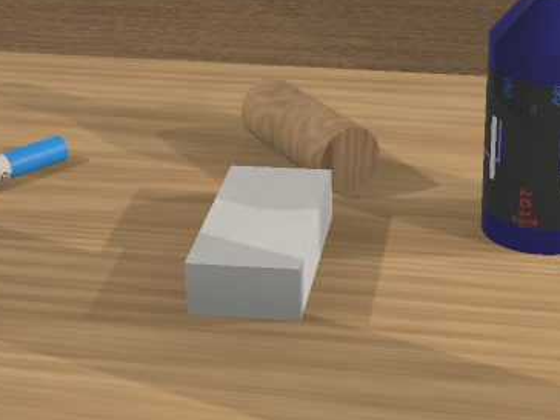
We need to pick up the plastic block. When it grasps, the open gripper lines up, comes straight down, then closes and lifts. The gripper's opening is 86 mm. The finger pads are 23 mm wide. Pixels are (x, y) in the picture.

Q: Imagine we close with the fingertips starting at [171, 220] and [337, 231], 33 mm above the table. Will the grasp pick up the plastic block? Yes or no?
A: No
